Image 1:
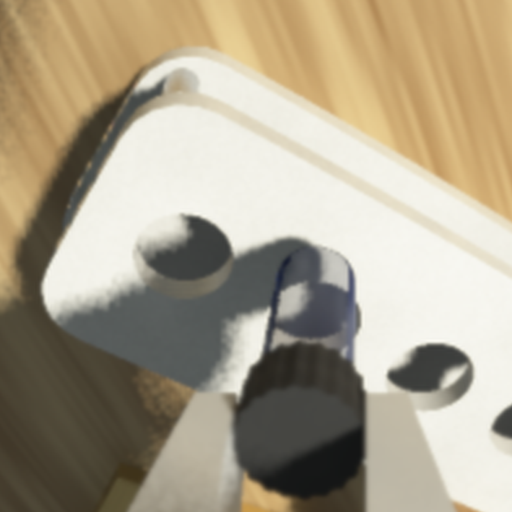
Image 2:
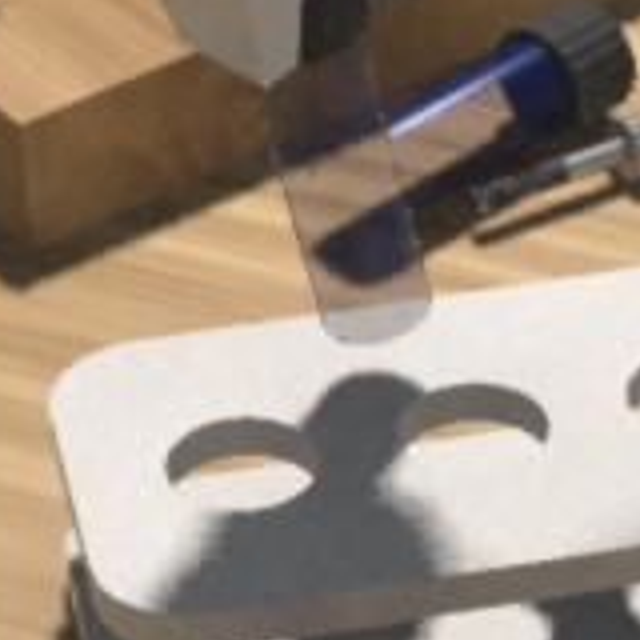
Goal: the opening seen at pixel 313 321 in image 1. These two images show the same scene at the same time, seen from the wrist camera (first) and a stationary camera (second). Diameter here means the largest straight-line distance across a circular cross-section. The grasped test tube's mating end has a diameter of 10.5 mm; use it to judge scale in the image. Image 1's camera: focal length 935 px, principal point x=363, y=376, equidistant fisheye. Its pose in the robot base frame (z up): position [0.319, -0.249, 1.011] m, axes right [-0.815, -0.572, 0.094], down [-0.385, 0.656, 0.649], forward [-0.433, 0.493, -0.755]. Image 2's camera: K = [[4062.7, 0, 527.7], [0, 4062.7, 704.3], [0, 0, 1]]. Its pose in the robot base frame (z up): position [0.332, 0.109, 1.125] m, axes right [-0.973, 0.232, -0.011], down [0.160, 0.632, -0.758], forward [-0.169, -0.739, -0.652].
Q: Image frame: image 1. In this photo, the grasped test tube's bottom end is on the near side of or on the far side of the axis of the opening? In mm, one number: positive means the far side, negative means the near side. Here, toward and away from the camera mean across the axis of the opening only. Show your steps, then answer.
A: Image 1: tip at x=316, y=279, opening at x=313, y=321
Image 2: tip at x=378, y=317, opening at x=473, y=427
Let g be the gap along the axis, d the offset away from image 1's camera, and s the offset to the right in image 1
s ≈ 0.9 mm
In image 1 it looks -5.4 mm out along the axis: 0.61 g + 0.8 d = -5.4
In image 2 it looks 10.4 mm out along the axis: 0.8 g - 0.39 d + 0.45 s = 10.4
Solving: g = 6.7 mm, d = -11.9 mm
=> -11.9
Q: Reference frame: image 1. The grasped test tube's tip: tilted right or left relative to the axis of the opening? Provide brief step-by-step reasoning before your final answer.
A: Tip at x=316, y=279
30 mm back along its center line: x=304, y=397
If it were straight, that would be at x=331, y=439
The difference has a component of 23.3 px left
At about 9.51 px/mm, that's 23.3 / 9.51 = 2.5 mm
Its back end leans asin(2.5 / 30) = 5° that way, so its tip points right
=> right
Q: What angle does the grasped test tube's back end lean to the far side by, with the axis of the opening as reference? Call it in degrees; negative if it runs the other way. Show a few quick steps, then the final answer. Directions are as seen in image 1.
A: If it were straight, the grasped test tube would be seen about 35° from end-on
It's seen about 24° from end-on
Its back end leans 35 - 24 = 11° to the near side, so its tip points to the far side
=> -11
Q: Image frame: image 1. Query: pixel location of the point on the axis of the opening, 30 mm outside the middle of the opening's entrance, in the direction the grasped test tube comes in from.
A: x=327, y=471
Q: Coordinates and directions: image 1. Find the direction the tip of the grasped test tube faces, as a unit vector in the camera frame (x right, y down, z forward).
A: [0.00, -0.50, 0.87]
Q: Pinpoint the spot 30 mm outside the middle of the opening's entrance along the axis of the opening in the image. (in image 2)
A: x=466, y=149
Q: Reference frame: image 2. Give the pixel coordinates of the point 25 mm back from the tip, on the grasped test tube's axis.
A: x=312, y=80
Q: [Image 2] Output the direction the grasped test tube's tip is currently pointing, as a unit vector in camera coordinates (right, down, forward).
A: [0.21, 0.78, 0.59]
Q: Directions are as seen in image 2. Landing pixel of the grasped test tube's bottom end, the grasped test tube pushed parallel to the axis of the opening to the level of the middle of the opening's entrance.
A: x=381, y=376
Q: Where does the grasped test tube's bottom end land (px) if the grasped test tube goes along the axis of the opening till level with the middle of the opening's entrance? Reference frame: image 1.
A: x=313, y=252
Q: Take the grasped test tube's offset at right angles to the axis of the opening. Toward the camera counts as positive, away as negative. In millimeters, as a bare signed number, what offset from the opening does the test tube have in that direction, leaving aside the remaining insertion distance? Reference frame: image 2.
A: -8.5
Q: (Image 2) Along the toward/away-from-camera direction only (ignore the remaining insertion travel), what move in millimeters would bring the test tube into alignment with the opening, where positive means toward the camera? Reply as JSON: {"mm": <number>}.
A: {"mm": 8.5}
